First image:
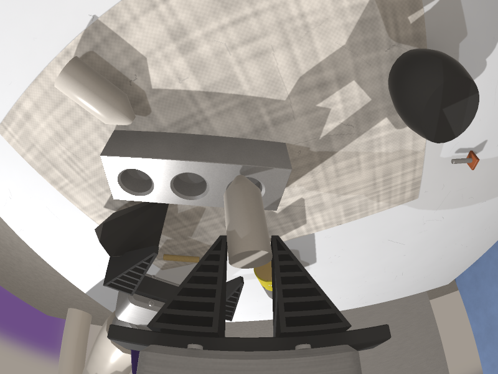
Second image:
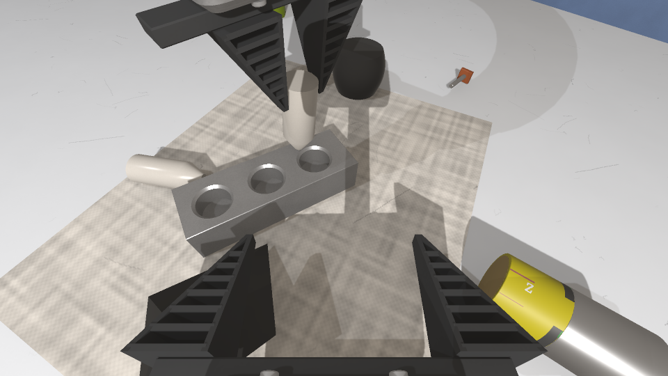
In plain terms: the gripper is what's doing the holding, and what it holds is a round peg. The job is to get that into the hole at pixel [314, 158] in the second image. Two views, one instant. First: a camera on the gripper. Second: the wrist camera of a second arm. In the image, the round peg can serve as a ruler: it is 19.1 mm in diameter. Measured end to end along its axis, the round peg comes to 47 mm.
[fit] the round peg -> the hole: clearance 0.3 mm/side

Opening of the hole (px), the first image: [245, 191]
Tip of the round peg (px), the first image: [240, 178]
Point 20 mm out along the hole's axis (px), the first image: [247, 218]
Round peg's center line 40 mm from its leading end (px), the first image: [248, 245]
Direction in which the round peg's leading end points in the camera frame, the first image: [-0.12, -0.77, 0.63]
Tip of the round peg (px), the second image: [298, 146]
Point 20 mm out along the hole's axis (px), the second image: [313, 135]
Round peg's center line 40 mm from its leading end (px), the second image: [299, 92]
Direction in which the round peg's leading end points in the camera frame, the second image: [-0.12, 0.58, 0.81]
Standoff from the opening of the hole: 2.6 mm
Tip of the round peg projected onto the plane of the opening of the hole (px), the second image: [299, 149]
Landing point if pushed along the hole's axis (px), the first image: [240, 175]
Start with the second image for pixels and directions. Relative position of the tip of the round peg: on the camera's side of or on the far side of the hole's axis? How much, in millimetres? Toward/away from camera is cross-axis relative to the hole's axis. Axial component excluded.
Far side, 9.1 mm
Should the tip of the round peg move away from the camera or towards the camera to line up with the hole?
Towards
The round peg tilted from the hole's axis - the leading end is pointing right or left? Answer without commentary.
Left
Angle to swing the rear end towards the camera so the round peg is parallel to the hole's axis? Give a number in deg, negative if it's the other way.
-1
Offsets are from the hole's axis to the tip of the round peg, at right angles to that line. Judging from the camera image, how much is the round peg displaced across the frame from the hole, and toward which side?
9.3 mm toward the left
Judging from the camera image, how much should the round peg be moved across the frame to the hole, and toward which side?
9.3 mm toward the right
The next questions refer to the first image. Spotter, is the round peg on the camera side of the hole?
Yes
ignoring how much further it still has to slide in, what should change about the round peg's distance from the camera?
make it farther
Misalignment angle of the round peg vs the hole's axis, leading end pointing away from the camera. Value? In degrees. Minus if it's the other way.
-4
